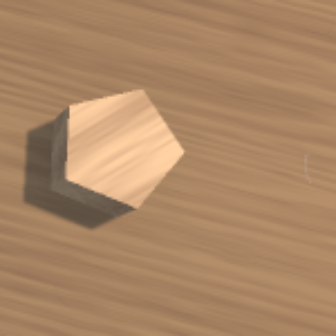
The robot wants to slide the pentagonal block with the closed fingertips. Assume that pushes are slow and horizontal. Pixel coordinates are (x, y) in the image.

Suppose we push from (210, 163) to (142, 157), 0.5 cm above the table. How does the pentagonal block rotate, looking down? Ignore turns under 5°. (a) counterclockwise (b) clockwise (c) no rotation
c
